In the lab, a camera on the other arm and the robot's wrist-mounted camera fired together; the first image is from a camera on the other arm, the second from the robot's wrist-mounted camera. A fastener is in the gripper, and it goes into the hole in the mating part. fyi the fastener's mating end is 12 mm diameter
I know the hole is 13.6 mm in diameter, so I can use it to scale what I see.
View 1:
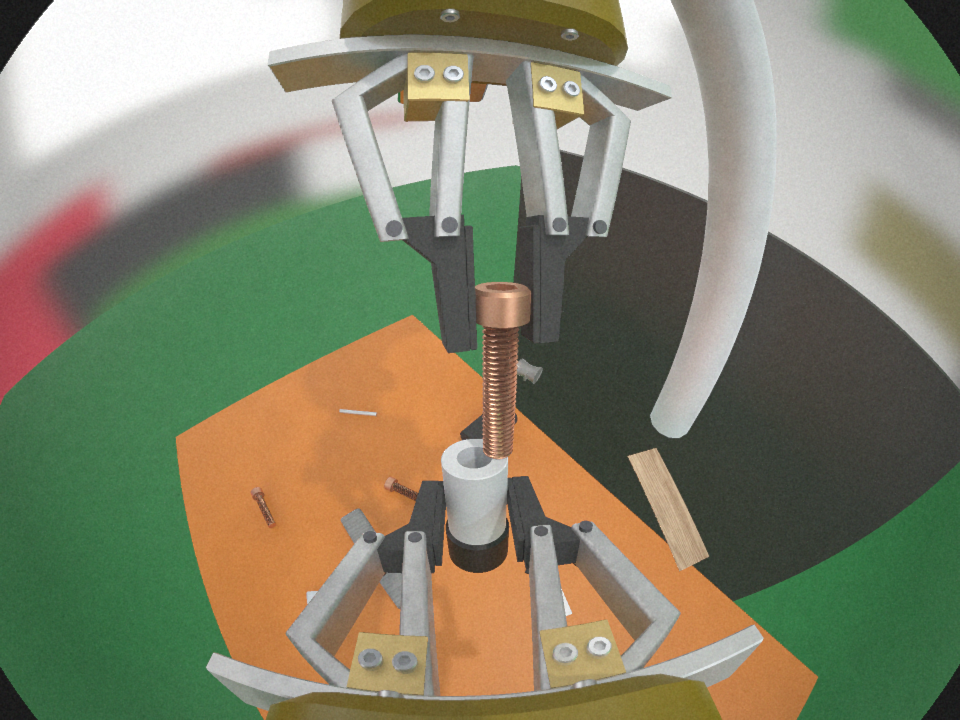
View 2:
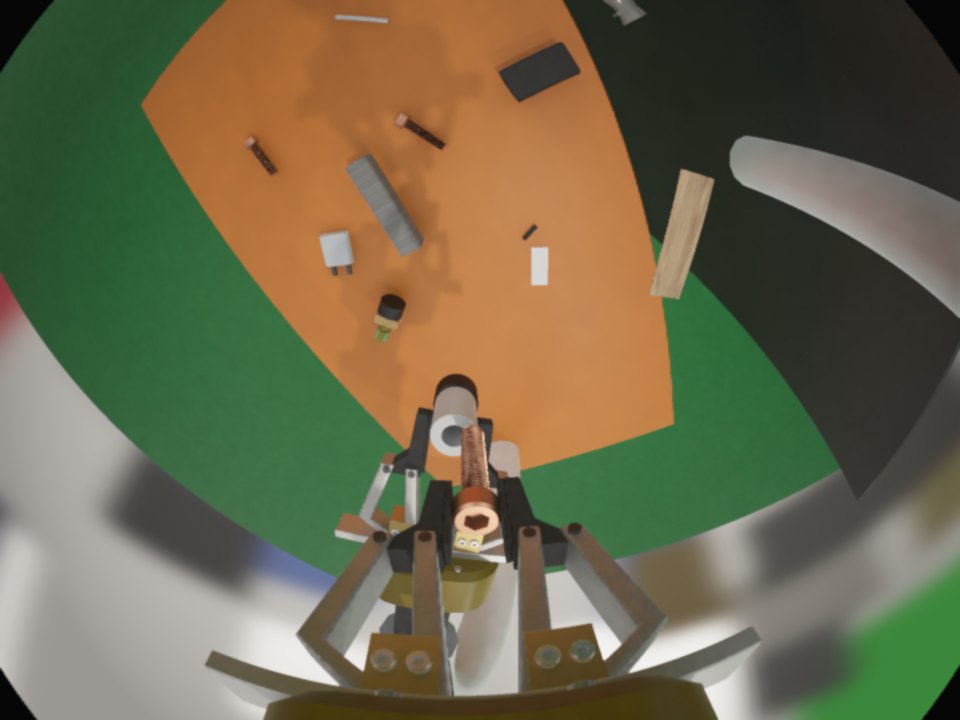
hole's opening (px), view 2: (453, 436)
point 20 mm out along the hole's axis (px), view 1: (472, 412)
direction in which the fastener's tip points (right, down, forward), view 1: [0.01, 0.90, 0.44]
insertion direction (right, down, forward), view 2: [-0.04, -0.33, 0.94]
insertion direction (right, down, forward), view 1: [0.02, 0.92, 0.40]
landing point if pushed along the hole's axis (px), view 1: (497, 451)
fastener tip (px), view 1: (497, 450)
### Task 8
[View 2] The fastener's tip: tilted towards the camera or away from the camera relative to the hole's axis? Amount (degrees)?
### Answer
towards, 2 degrees
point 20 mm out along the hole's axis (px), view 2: (452, 457)
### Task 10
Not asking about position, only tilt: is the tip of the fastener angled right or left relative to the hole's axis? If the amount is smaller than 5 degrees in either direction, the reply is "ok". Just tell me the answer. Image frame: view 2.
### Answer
ok
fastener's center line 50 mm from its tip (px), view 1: (500, 326)
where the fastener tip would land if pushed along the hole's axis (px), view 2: (472, 433)
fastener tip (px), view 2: (472, 434)
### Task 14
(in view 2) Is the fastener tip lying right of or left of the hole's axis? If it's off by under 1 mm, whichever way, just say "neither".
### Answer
right
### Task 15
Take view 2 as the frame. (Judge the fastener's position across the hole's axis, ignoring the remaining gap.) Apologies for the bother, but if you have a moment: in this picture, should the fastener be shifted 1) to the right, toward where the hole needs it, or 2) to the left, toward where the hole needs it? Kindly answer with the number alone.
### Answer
2
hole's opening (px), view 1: (474, 457)
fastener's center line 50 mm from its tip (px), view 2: (475, 498)
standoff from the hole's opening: 0.4 mm
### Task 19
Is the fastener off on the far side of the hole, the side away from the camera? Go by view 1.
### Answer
Yes
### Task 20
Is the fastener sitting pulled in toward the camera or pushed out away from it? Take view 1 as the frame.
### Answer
Pushed out away from the camera, 3.6 mm.
